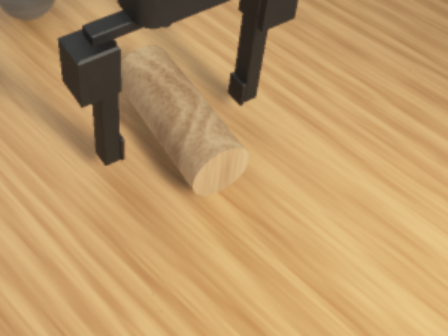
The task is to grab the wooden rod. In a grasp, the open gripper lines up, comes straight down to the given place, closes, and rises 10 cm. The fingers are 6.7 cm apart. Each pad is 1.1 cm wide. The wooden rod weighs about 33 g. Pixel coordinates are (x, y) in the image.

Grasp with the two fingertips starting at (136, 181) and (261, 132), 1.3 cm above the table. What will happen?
It's held firmly, and lifts cleanly.
